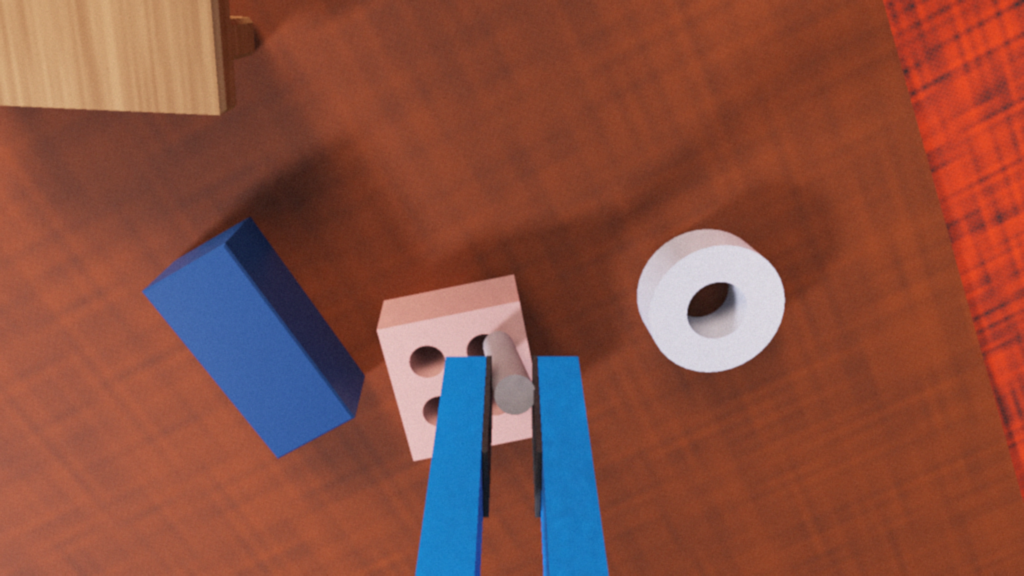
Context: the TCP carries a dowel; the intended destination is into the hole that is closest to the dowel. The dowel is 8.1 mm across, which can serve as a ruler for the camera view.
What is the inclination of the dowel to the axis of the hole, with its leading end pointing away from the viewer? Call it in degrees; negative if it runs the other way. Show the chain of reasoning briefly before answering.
If it were straight, the dowel would be seen about 26° from end-on
It's seen about 11° from end-on
Its back end leans 26 - 11 = 15° toward the viewer, so its leading end points away from the viewer
Answer: 15
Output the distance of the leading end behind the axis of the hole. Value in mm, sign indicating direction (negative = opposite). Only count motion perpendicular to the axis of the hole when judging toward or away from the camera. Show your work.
Leading end at (498, 345), hole at (484, 350)
Gap along the axis ≈ 1.2 mm
Pushed straight in, it lands at (498, 343)
Its miss has a component of 4.9 px toward the viewer
Scale that way ≈ 3.36 px/mm
Offset = 4.9 / 3.36 = 1.5 mm
Answer: -1.5
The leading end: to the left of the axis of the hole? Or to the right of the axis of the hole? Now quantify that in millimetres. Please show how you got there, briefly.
Leading end at (498, 345), hole at (484, 350)
Gap along the axis ≈ 1.2 mm
Pushed straight in, it lands at (498, 343)
Its miss has a component of 14.4 px to the right
Scale that way ≈ 3.72 px/mm
Offset = 14.4 / 3.72 = 3.9 mm
Answer: right, 3.9 mm
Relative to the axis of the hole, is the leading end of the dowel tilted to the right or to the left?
left
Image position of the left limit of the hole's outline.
(466, 352)
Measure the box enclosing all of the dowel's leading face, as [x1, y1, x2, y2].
[483, 330, 513, 360]
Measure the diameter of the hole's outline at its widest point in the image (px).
36 px
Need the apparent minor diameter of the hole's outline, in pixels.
32 px
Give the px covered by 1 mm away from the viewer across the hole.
3.4
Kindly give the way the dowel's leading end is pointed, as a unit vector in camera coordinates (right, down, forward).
[-0.08, -0.10, 0.99]
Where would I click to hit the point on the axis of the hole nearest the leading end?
(484, 352)
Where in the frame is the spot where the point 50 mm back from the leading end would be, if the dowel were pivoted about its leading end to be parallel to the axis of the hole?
(511, 450)
